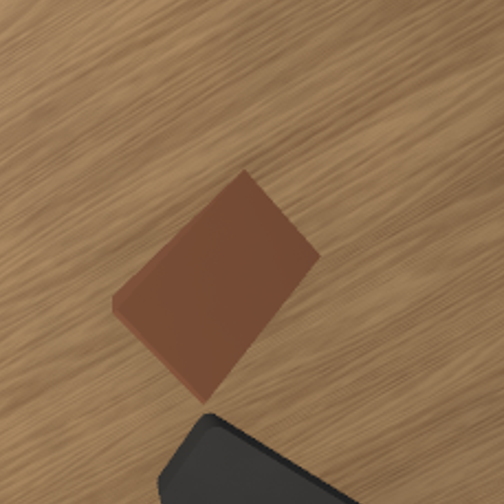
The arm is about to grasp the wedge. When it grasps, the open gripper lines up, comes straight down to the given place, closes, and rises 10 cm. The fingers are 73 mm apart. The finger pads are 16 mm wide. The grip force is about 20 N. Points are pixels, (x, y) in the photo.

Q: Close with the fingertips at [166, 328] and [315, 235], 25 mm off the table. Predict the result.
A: A finger hits the wedge on the way in.
